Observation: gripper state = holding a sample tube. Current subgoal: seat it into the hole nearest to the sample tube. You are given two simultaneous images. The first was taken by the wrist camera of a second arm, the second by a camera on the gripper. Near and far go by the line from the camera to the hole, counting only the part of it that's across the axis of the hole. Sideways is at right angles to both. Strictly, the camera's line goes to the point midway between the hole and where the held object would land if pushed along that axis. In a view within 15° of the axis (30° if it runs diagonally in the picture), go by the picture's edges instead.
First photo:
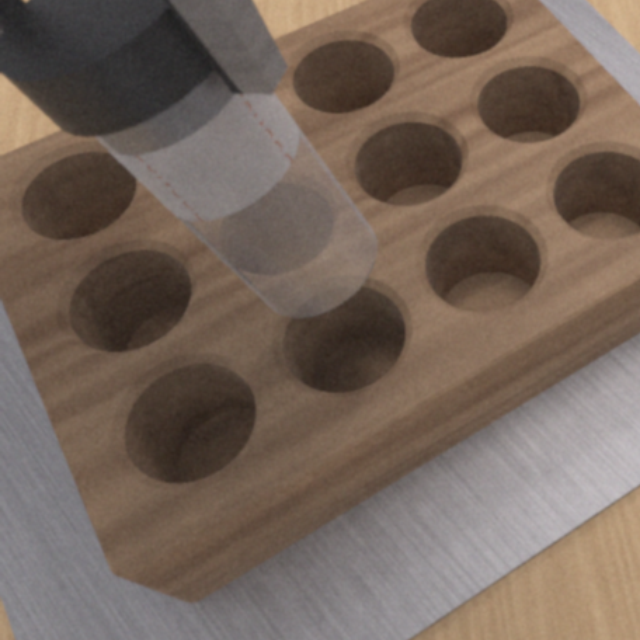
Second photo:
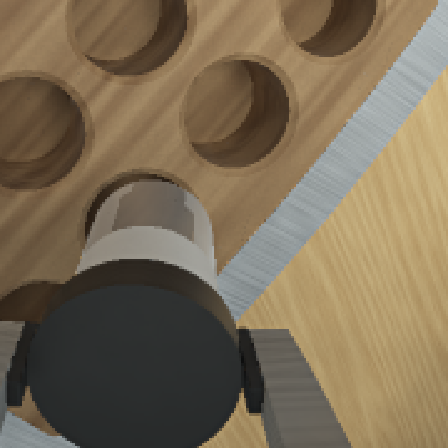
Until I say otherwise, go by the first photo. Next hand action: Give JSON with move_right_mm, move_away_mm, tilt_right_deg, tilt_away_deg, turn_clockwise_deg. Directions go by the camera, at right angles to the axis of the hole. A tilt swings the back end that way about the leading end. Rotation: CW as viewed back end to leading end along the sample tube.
{"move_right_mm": -2.5, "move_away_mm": -5.5, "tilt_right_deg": 11, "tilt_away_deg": -12, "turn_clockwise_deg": 0}

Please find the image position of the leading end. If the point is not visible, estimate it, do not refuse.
[321, 267]

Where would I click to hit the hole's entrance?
[342, 333]

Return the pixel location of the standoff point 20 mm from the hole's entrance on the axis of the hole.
[318, 288]

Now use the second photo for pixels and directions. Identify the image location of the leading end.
[152, 234]

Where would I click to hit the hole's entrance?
[141, 228]

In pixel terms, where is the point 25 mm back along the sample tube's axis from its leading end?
[146, 278]

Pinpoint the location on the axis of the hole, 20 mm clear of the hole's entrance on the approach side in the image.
[161, 258]

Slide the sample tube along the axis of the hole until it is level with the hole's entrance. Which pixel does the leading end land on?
[134, 208]

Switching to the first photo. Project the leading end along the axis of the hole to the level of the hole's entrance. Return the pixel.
[343, 311]

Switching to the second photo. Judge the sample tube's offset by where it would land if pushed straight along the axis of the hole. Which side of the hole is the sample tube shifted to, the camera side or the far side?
The camera side, 6 mm.

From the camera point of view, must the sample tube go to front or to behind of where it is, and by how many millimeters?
To behind, 6 mm
